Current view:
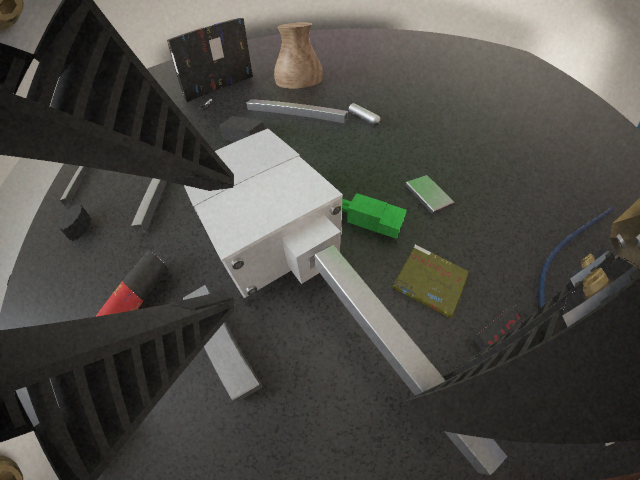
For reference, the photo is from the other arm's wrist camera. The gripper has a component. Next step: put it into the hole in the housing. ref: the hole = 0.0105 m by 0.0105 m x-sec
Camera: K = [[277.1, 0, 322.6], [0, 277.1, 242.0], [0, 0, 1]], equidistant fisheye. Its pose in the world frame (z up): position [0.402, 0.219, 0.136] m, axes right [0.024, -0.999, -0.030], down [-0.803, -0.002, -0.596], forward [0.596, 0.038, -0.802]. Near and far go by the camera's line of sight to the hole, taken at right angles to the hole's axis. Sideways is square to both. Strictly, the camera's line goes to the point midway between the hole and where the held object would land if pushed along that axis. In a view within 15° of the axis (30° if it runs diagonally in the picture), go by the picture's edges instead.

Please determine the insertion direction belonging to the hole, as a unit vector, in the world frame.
[0.80, 0.60, 0.00]
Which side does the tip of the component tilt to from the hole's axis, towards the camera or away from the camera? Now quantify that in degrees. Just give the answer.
towards, 1 degree
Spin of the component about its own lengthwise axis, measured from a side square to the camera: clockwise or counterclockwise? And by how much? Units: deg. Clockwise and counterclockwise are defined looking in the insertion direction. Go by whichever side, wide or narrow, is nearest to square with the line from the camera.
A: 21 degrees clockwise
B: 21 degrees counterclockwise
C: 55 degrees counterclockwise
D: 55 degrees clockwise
A
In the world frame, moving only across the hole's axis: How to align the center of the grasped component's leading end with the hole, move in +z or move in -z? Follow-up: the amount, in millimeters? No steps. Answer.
-z, 6.5 mm
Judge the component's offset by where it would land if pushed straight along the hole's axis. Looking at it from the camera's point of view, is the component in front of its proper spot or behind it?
front
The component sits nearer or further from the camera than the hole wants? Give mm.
Nearer, 6.0 mm.
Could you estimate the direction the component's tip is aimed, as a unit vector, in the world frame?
[0.82, 0.57, 0.03]
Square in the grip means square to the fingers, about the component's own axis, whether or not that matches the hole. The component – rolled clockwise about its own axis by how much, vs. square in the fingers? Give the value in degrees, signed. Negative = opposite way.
-27
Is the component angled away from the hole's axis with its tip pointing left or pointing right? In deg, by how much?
right, 2 degrees
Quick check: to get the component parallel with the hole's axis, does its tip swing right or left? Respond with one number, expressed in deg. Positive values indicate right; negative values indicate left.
-2
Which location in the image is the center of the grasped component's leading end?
(324, 255)
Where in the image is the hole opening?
(320, 259)
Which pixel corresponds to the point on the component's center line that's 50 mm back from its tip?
(395, 345)
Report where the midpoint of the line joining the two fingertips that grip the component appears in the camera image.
(424, 401)
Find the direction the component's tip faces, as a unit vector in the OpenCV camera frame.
[-0.55, -0.68, 0.49]
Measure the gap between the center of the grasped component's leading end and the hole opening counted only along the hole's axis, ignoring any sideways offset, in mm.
3.3 mm
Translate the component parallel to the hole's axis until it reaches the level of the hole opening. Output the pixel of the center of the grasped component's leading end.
(320, 251)
